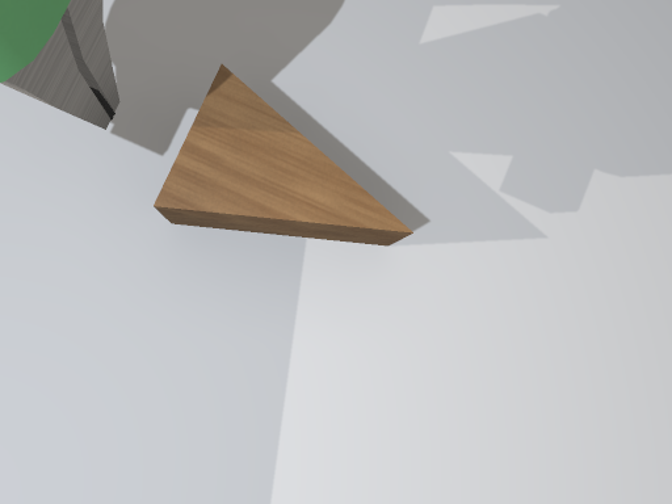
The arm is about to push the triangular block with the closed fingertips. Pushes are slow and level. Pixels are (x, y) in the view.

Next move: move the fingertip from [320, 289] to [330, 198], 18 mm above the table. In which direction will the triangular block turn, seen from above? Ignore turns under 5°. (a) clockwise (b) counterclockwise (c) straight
b

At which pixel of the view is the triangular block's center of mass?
[262, 179]

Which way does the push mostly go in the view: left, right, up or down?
up
